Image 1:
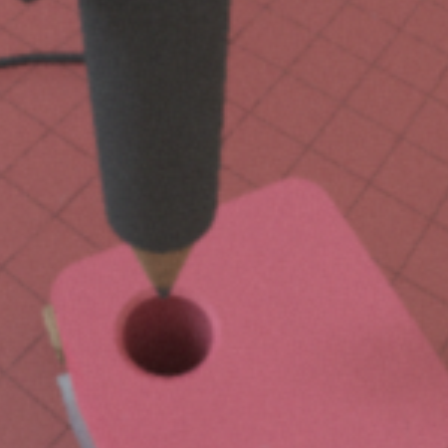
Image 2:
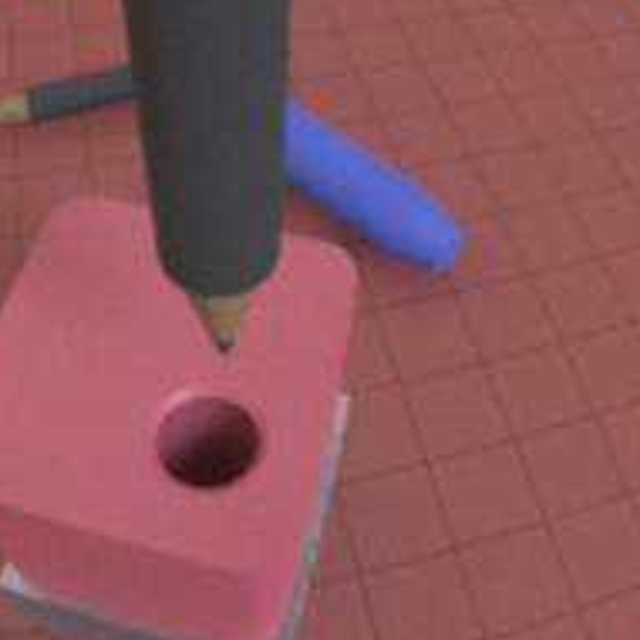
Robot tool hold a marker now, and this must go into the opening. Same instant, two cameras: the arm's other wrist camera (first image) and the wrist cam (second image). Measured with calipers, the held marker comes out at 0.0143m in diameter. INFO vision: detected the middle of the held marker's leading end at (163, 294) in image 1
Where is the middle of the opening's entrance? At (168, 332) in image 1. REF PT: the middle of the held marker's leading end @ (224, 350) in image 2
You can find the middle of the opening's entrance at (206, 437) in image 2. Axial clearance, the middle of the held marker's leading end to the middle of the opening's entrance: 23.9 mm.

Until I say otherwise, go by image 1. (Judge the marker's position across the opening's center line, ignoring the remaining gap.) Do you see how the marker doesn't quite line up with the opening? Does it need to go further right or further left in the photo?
It needs to go further right.

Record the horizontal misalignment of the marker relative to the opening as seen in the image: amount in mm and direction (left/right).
1.1 mm left

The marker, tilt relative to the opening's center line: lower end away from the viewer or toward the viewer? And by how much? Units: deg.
Toward, 1 deg

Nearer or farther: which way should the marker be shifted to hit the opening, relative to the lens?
Farther

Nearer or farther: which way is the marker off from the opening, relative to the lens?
Nearer

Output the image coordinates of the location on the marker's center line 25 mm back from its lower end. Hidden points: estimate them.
(161, 205)

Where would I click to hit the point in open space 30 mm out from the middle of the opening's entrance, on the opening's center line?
(173, 253)

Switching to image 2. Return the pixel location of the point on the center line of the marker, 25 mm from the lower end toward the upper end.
(218, 246)

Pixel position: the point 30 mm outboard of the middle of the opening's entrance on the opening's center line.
(195, 340)

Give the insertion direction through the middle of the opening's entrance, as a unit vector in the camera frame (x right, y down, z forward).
[0.05, 0.70, 0.71]

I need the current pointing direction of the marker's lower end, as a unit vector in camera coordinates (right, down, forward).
[0.04, 0.67, 0.74]

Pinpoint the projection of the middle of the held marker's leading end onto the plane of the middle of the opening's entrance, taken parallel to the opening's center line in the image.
(229, 425)

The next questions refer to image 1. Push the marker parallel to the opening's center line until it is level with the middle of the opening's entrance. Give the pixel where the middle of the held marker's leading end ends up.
(160, 351)

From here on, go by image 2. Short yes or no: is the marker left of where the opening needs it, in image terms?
No

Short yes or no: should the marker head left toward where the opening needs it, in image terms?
Yes
